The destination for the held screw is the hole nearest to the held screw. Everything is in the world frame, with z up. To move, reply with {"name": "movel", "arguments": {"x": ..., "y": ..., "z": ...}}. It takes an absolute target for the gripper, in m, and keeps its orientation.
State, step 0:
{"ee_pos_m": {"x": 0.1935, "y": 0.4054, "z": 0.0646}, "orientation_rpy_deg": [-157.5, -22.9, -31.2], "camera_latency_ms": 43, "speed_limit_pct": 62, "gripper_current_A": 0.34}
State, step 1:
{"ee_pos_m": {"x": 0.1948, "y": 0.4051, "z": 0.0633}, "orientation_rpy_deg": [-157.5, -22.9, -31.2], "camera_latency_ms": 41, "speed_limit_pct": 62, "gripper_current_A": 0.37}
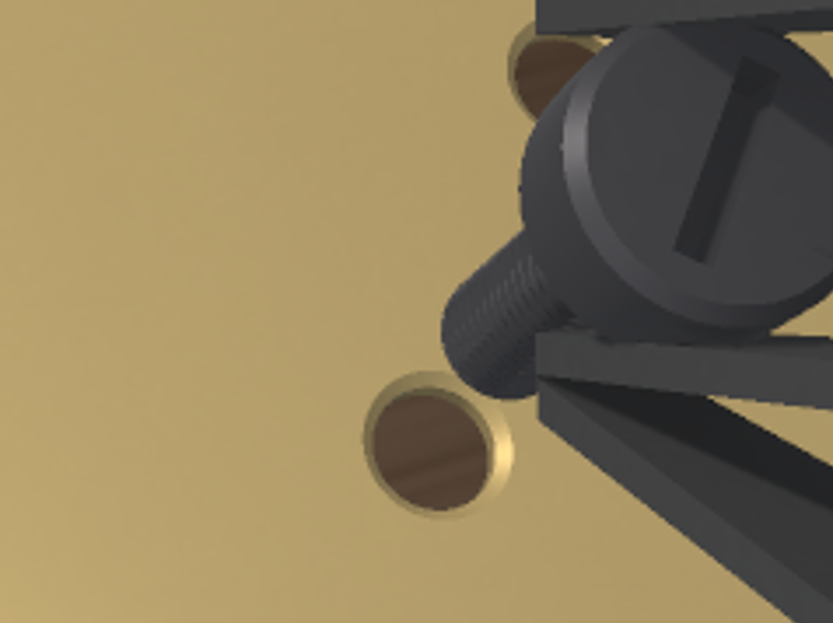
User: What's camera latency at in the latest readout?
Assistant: 41 ms
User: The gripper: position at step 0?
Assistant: {"x": 0.1935, "y": 0.4054, "z": 0.0646}
